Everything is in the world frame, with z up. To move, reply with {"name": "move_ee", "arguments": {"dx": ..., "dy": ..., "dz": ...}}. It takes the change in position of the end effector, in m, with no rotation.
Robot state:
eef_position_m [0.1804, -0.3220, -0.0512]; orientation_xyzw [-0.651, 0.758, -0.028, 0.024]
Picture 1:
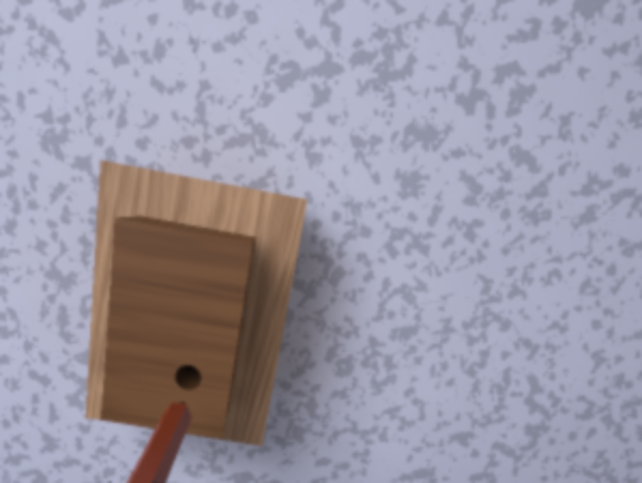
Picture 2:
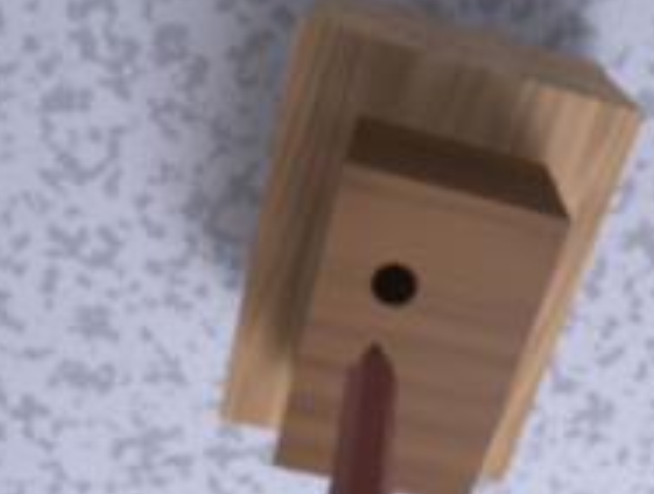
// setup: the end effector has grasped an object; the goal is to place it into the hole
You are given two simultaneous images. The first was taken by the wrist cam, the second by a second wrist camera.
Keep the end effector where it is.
{"name": "move_ee", "arguments": {"dx": 0.0000, "dy": 0.0000, "dz": 0.0000}}
